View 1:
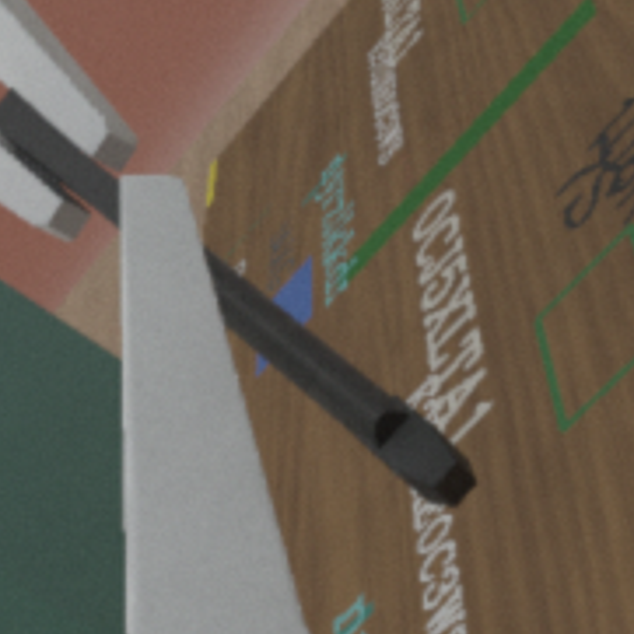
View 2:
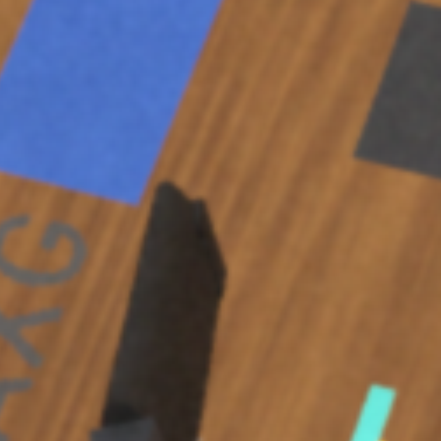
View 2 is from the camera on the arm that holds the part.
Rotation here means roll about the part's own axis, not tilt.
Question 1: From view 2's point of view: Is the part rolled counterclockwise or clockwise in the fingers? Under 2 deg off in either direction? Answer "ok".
counterclockwise

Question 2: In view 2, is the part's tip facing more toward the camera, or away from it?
away

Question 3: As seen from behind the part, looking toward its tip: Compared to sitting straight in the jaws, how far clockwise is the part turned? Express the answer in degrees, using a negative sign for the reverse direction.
-12
